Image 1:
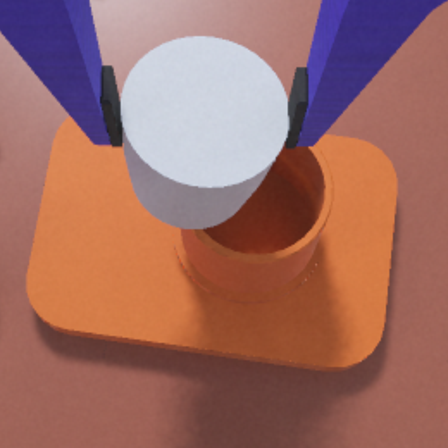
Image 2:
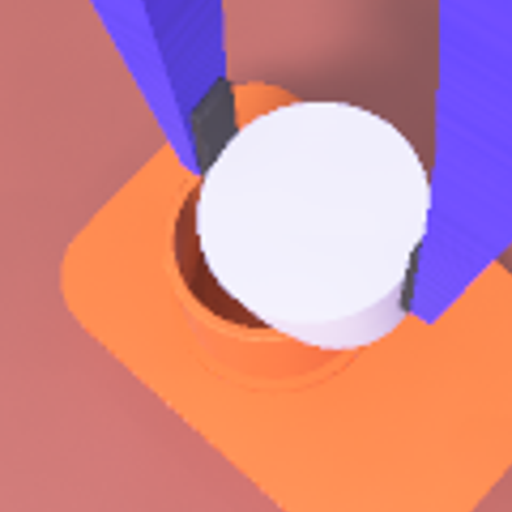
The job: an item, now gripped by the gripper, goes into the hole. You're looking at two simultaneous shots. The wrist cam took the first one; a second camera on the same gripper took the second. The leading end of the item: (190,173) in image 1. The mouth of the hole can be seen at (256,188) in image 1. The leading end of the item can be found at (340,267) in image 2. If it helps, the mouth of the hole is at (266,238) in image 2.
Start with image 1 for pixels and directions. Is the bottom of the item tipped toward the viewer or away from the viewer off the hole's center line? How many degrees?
Toward, 5°
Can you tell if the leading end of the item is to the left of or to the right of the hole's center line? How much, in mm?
Left, 13.5 mm
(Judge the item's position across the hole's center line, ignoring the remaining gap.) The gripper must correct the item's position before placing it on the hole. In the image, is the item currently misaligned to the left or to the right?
To the left
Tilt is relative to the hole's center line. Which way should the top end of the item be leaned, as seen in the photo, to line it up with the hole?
Left
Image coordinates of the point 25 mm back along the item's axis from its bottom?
(205,111)
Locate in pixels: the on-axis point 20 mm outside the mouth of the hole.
(262,151)
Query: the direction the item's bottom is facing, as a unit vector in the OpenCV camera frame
[-0.10, 0.33, 0.94]
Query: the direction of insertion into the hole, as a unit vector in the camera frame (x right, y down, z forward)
[0.01, 0.25, 0.97]
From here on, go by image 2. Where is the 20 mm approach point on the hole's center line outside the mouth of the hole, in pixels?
(258,191)
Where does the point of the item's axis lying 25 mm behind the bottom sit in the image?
(313,210)
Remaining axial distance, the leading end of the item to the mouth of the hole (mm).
8.6 mm
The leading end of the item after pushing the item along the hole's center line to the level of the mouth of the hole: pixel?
(340,284)
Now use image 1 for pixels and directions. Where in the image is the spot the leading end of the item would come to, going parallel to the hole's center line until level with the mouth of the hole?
(191,188)
